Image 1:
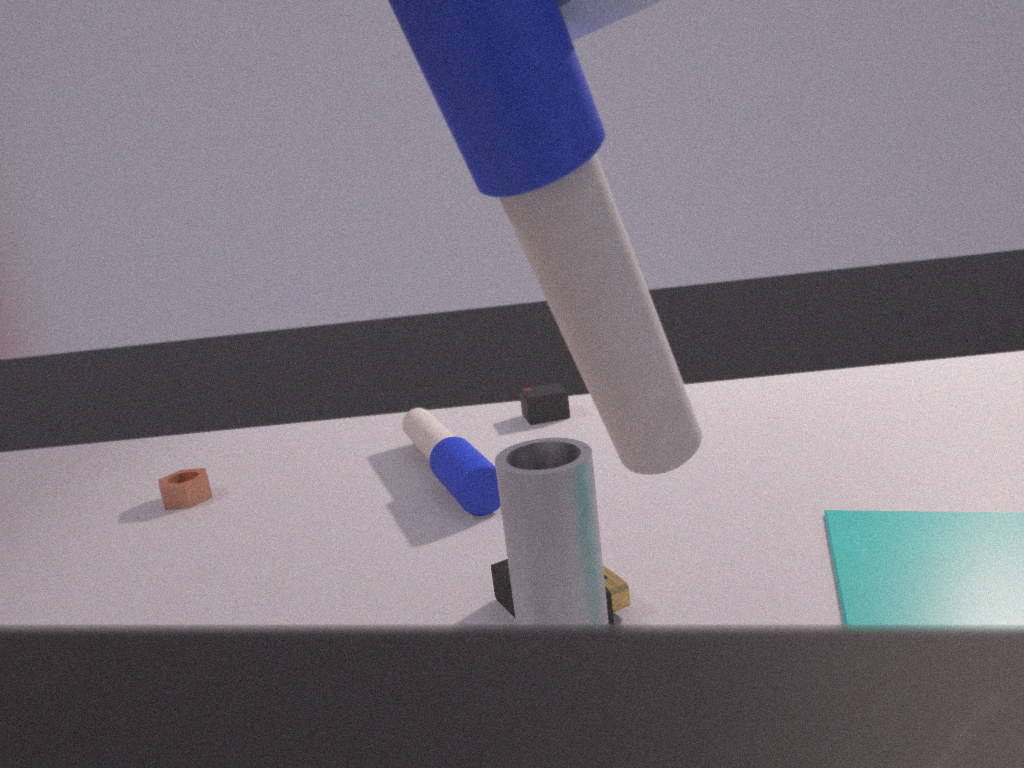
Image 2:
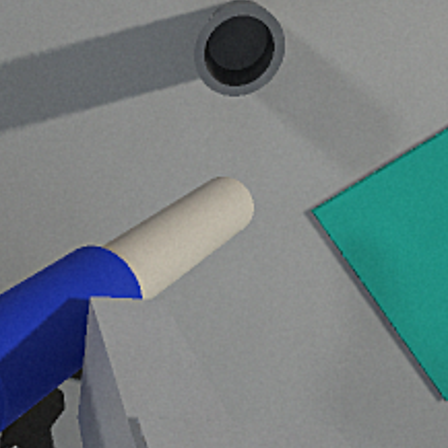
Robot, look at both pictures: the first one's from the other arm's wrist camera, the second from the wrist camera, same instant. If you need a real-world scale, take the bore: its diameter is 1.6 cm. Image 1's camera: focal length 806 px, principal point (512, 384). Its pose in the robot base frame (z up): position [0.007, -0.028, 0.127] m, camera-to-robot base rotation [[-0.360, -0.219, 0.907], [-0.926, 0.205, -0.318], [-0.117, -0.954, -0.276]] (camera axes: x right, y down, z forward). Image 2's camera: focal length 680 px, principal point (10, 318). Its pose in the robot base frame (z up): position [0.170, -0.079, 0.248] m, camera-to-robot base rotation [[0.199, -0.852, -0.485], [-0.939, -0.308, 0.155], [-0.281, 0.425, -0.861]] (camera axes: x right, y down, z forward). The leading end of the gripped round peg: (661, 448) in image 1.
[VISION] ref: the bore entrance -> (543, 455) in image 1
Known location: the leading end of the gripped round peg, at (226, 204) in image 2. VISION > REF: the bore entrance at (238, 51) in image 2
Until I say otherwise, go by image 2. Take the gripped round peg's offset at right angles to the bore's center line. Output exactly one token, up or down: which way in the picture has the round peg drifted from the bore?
down

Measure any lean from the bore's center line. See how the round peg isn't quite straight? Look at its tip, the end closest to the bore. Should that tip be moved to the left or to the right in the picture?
Left

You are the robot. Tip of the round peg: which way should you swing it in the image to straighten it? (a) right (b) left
b

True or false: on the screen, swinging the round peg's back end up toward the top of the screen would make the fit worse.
False

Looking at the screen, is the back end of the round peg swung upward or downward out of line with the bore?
downward

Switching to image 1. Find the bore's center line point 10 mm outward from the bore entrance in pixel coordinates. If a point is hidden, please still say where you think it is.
(538, 410)

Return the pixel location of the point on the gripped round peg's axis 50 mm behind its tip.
(556, 198)

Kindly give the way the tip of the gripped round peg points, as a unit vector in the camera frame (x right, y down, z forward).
[0.40, 0.75, 0.53]

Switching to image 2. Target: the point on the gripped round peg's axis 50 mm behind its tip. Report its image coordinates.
(117, 279)

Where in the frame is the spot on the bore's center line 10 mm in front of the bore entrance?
(239, 55)

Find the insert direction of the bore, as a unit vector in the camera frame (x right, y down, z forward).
[0.28, -0.42, 0.86]

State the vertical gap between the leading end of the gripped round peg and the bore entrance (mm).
9.8 mm

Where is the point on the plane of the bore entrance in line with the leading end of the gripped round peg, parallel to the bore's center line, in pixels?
(227, 193)

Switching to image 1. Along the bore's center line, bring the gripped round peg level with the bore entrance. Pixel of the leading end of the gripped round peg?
(665, 499)
